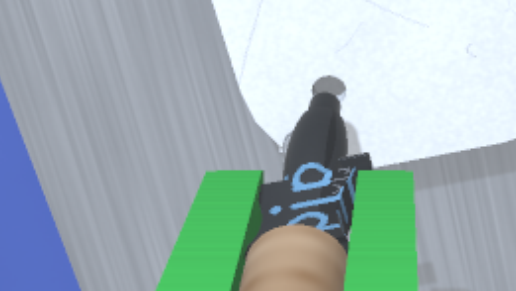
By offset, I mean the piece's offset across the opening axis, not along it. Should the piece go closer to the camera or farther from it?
Farther
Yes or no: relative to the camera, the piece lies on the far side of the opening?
No
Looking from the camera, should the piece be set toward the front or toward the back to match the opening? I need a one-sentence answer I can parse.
It should be set toward the back.
